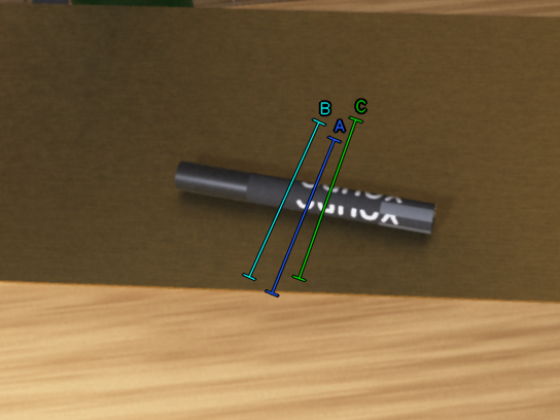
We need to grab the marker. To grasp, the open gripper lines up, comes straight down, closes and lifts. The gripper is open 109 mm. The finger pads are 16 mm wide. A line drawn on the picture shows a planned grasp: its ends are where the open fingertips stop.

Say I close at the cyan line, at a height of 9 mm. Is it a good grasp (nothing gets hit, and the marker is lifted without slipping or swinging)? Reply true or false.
true
